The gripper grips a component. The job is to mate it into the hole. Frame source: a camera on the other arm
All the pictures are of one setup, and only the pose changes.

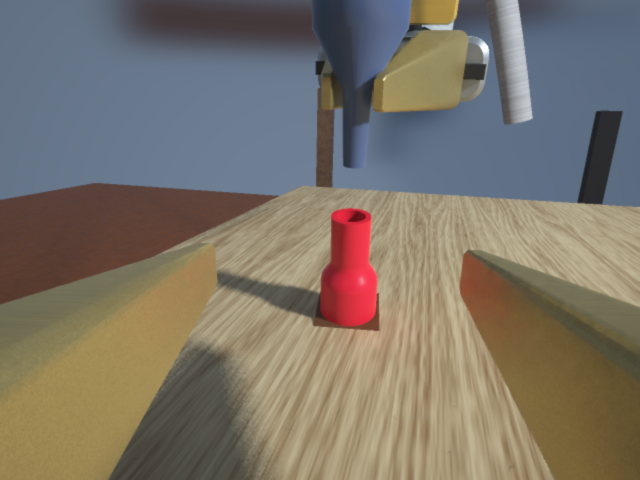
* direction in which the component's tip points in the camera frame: [-0.01, 0.90, 0.43]

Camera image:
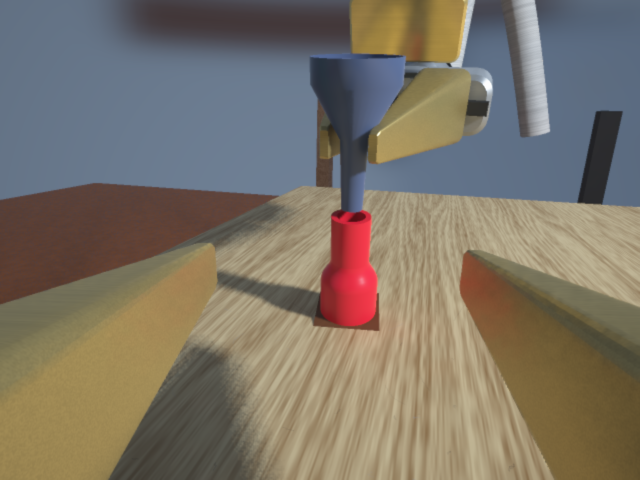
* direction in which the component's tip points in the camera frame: [0.00, 0.89, 0.46]

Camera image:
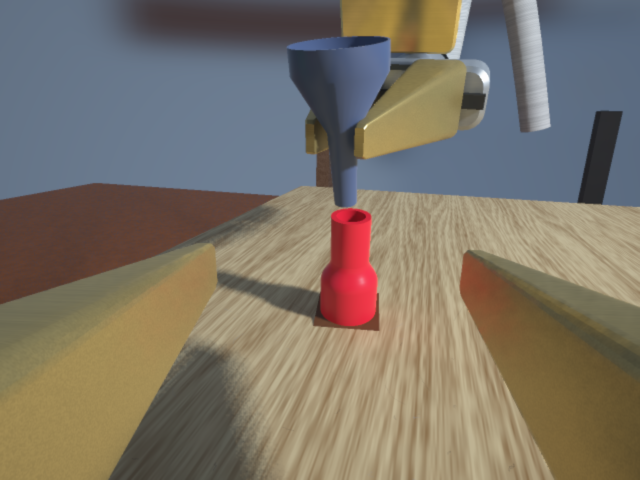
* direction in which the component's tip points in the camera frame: [0.08, 0.85, 0.52]

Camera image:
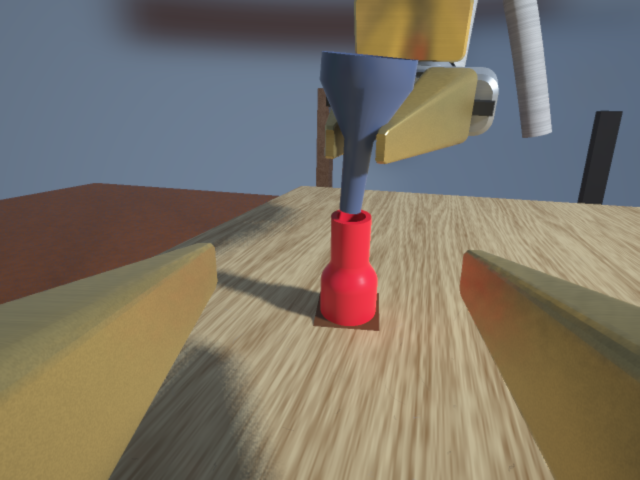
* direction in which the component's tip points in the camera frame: [-0.09, 0.90, 0.44]

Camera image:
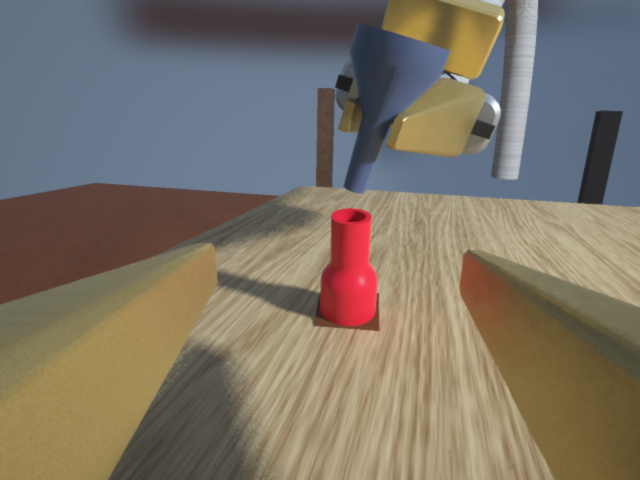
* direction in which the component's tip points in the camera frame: [-0.26, 0.85, 0.45]

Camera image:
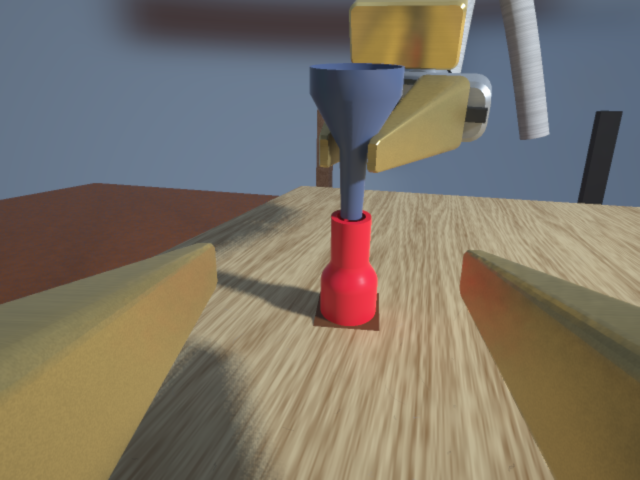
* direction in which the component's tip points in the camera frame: [0.00, 0.89, 0.46]

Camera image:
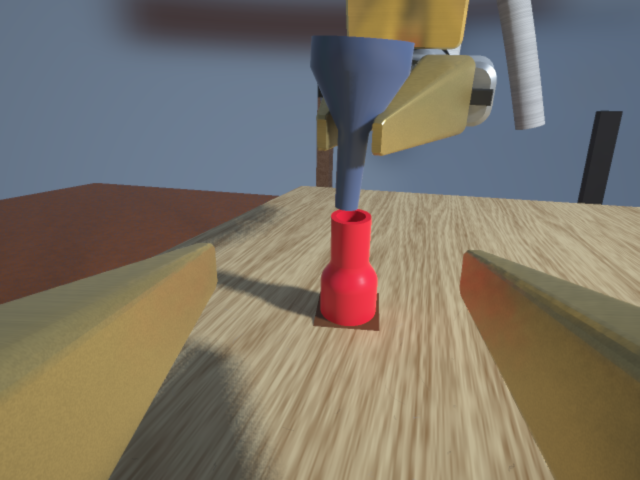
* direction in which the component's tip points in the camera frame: [-0.07, 0.91, 0.41]

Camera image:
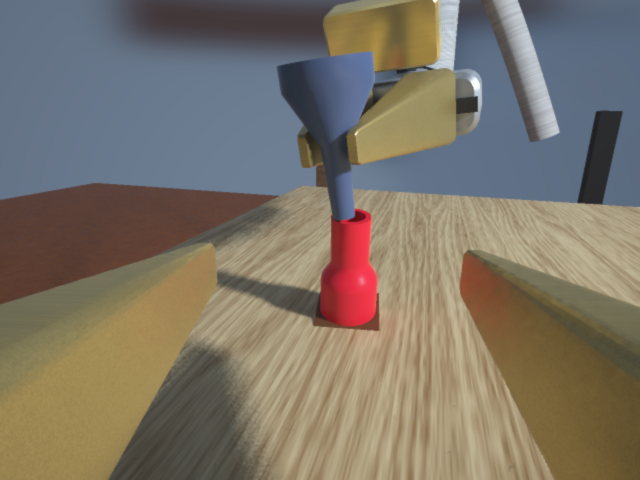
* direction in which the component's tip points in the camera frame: [0.14, 0.92, 0.37]
